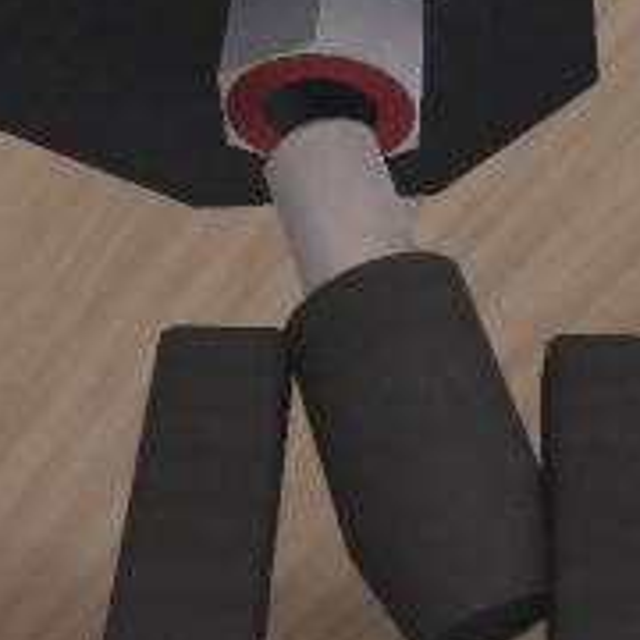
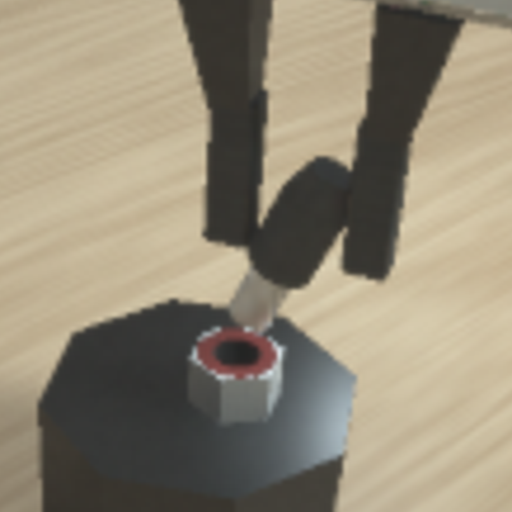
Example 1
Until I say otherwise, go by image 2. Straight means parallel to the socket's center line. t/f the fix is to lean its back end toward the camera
false
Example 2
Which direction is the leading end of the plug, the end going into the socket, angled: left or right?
left
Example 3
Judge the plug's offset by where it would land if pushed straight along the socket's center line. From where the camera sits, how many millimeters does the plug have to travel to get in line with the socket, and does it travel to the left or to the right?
1.2 mm, to the left
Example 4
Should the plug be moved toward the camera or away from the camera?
toward the camera
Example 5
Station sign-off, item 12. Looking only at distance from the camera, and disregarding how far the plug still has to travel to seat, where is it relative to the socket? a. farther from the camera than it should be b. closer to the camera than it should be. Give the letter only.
a
